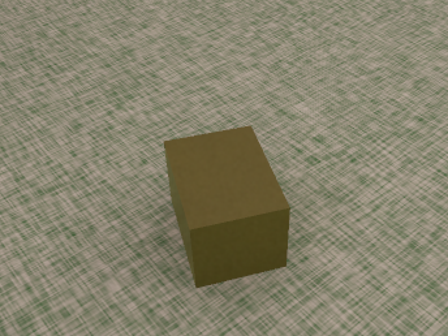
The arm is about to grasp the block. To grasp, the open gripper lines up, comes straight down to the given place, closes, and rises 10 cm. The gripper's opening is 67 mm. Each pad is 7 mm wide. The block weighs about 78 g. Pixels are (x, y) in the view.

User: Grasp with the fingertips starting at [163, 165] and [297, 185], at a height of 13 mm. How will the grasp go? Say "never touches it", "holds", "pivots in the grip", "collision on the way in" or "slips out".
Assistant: slips out
